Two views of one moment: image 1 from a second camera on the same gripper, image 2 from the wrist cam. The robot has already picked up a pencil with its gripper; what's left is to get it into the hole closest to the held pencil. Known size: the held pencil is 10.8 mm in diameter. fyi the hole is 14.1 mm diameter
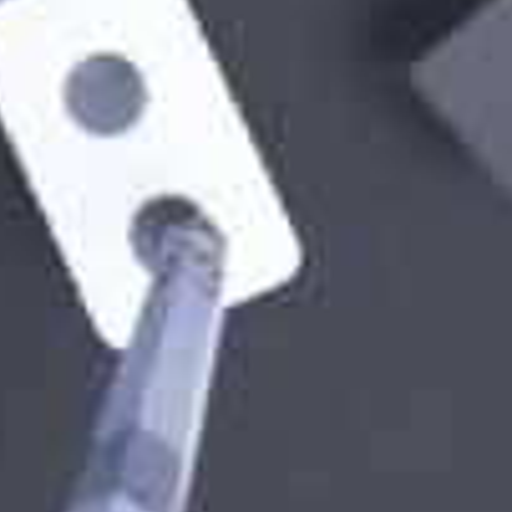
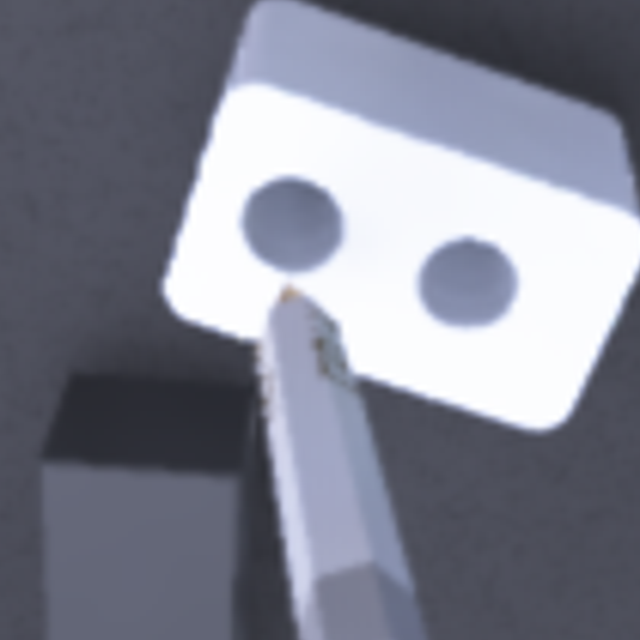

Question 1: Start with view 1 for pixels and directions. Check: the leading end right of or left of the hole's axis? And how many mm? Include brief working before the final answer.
Leading end at x=208, y=212, hole at x=171, y=238
Gap along the axis ≈ 1.5 mm
Pushed straight in, it lands at x=207, y=209
Its miss has a component of 41.7 px right
Scale that way ≈ 6.21 px/mm
Offset = 41.7 / 6.21 = 6.7 mm
=> right, 6.7 mm
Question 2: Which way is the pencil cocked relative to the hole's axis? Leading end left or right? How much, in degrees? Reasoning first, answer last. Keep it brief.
Leading end at x=208, y=212
50 mm back along its center line: x=176, y=332
If it were straight, that would be at x=246, y=349
The difference has a component of 64.9 px left
At about 7.92 px/mm, that's 64.9 / 7.92 = 8.2 mm
Its back end leans asin(8.2 / 50) = 9° that way, so its leading end points right
=> right, 9°
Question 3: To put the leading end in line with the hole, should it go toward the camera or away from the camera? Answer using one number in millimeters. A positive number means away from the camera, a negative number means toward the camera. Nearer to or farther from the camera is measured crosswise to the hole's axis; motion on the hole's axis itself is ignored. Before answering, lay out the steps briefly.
View 1: leading end at x=208, y=212, hole at x=171, y=238
View 2: leading end at x=287, y=282, hole at x=291, y=226
Let g be the gap along the axis, d the offset away from view 1's camera, and s the offset to the right in view 1
s ≈ 6.7 mm
In view 1 it looks -2.8 mm out along the axis: 0.34 g + 0.94 d - 0.04 s = -2.8
In view 2 it looks 7.4 mm out along the axis: 0.41 g - 0.32 d + 0.85 s = 7.4
Solving: g = 1.6 mm, d = -3.3 mm
=> 3.3
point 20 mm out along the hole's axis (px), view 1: x=181, y=287
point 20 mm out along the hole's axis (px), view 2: x=280, y=293
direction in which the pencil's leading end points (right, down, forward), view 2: [-0.15, -0.47, 0.87]
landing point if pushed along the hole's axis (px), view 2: x=288, y=277
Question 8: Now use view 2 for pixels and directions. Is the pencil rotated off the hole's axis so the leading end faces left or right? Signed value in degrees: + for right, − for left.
-7
